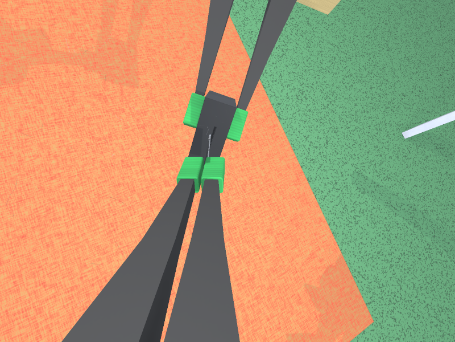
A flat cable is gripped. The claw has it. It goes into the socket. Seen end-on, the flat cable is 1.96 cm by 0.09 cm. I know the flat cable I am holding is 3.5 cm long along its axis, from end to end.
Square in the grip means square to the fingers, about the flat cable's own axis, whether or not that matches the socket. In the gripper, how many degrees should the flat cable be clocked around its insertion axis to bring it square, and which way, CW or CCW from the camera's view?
7° CCW

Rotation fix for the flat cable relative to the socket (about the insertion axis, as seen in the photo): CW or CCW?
CW

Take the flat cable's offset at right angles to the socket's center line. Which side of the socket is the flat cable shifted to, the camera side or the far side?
The far side, 3.1 mm.
